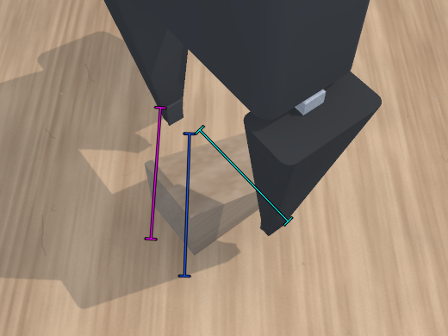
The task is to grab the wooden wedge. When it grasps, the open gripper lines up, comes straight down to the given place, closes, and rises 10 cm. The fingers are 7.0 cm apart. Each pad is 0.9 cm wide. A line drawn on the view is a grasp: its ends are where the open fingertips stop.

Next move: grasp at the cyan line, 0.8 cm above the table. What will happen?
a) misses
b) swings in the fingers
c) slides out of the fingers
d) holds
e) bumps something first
d
